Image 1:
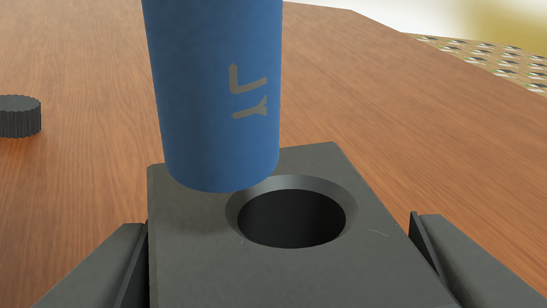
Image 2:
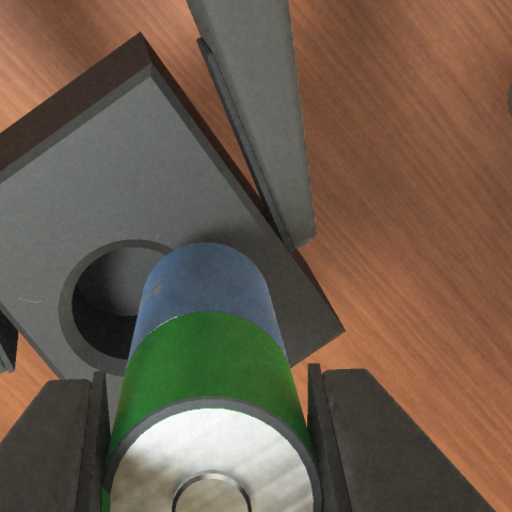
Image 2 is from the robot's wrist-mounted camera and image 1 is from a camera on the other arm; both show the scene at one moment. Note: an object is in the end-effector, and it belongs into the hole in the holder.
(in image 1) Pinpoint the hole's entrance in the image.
(291, 207)

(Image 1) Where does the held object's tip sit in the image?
(222, 156)

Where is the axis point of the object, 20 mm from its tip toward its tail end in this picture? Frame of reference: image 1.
(215, 42)

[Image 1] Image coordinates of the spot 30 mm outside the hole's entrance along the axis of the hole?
(288, 33)

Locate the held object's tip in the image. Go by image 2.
(205, 304)

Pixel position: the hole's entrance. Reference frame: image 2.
(133, 309)

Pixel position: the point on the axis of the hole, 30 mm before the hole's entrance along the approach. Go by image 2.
(144, 405)

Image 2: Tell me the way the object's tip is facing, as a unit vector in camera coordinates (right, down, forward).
[0.02, -0.16, 0.99]

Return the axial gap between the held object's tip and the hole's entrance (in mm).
10.5 mm

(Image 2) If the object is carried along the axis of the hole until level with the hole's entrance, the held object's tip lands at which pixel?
(197, 277)

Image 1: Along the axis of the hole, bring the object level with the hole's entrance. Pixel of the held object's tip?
(226, 211)

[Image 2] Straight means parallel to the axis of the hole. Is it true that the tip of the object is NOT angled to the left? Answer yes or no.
yes

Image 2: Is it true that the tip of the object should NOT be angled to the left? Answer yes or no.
no

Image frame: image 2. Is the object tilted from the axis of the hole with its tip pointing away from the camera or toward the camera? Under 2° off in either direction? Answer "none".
away

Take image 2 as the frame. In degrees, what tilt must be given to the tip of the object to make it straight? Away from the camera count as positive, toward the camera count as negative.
-10°

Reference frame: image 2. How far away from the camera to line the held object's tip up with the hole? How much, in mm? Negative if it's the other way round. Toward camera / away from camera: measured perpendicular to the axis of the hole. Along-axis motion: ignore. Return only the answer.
3.1

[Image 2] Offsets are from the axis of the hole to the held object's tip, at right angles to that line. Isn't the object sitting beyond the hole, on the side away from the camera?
No
